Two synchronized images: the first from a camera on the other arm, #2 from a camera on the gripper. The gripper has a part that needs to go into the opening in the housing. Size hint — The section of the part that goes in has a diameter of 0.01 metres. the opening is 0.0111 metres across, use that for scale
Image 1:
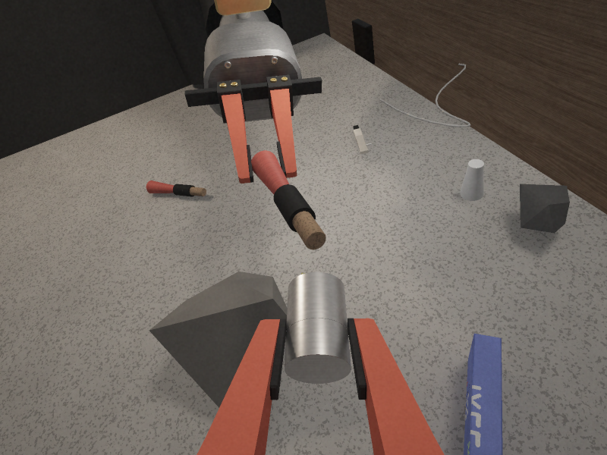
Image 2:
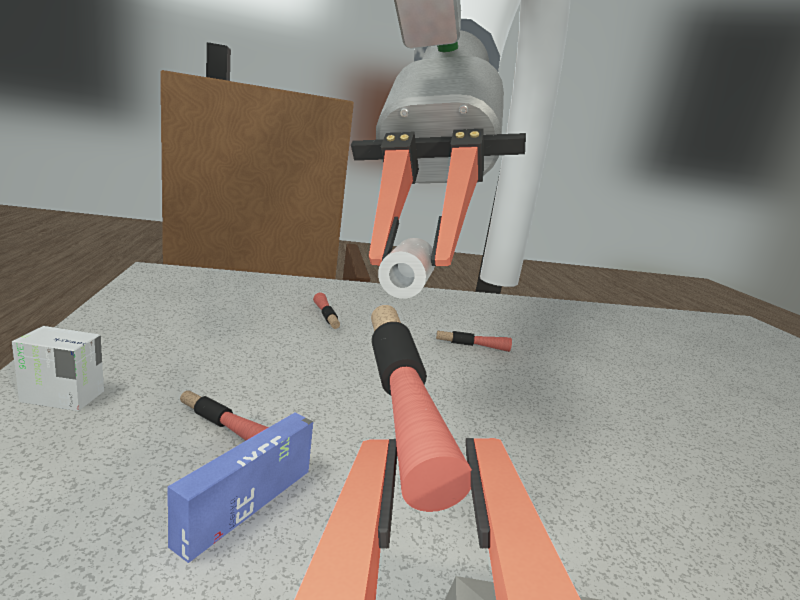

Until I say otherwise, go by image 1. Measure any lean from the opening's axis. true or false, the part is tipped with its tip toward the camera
true

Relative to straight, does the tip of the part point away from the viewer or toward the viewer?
toward

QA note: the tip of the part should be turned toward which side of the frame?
Left

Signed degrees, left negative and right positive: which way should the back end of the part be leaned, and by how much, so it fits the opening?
+22°

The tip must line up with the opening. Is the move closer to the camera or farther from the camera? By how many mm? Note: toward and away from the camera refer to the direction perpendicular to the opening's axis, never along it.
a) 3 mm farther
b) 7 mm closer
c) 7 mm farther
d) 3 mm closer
b
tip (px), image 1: (316, 241)
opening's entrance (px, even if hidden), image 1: (316, 289)
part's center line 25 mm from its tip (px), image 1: (296, 212)
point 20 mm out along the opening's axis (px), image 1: (315, 249)
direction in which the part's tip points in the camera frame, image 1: [0.36, 0.55, -0.76]
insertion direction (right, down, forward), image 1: [-0.01, 0.71, -0.70]
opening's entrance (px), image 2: (401, 275)
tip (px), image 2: (384, 316)
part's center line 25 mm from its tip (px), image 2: (395, 351)
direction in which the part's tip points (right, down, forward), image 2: [-0.17, -0.43, 0.89]
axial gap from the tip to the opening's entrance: 31 mm
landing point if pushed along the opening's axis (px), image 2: (401, 291)
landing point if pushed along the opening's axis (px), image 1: (317, 300)
